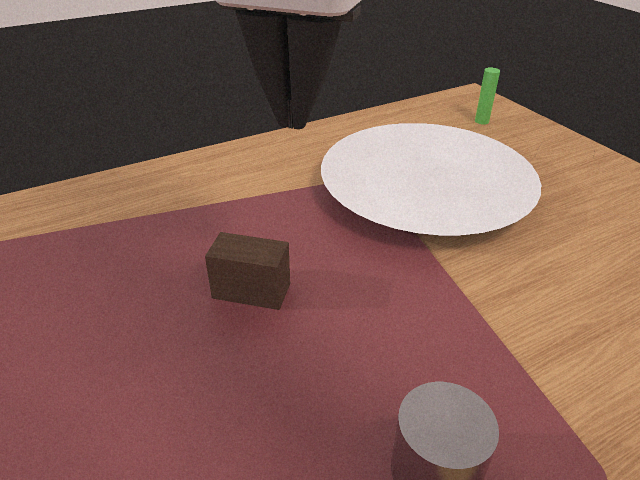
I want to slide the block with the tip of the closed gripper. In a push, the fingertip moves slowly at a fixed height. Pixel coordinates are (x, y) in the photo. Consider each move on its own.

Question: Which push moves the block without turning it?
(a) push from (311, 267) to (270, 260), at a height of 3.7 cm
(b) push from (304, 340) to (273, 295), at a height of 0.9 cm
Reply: (a)

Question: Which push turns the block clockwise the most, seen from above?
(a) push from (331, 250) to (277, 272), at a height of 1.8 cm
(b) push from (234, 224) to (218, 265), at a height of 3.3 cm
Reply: (a)

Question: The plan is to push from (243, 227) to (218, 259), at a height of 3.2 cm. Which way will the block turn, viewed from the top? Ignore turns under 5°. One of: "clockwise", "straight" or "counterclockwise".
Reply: counterclockwise
